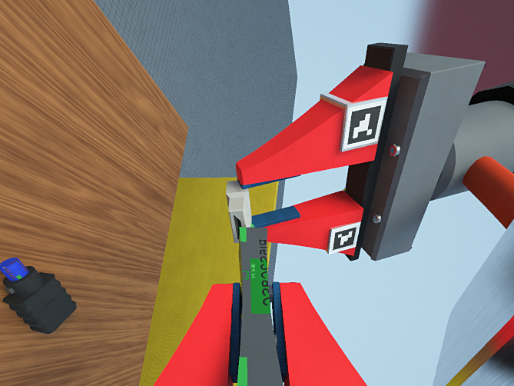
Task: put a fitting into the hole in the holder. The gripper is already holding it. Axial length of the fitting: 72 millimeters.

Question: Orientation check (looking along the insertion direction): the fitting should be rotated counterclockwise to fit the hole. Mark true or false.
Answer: True

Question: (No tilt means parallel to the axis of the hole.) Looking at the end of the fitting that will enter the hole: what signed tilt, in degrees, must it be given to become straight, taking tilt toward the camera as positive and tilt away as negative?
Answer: 3°

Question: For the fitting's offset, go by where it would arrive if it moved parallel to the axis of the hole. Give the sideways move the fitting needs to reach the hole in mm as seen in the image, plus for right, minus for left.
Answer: -5.5 mm
